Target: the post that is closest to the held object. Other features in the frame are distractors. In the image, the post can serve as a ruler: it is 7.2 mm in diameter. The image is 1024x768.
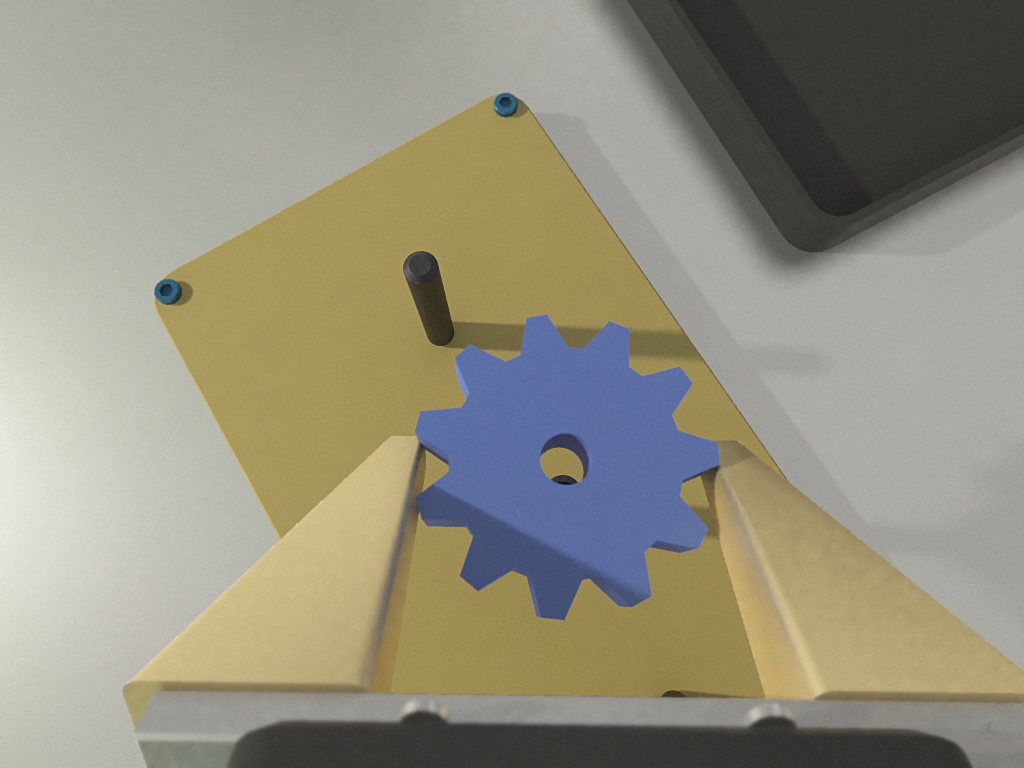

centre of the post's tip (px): (563, 493)
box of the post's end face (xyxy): [551, 481, 575, 505]
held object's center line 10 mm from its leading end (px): (565, 461)
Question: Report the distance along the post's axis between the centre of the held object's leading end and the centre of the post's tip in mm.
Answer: Hard to tell when looking along the axis: probably 10 to 26 mm. A side view would help.
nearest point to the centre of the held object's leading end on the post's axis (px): (569, 485)
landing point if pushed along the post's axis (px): (554, 480)
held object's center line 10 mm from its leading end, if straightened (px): (563, 464)
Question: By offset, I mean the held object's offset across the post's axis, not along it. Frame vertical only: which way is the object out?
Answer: Toward the top
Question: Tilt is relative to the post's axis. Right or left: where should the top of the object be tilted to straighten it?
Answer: left
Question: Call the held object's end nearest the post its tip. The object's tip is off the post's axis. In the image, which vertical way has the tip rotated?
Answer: Down
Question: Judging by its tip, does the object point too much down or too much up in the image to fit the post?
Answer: down
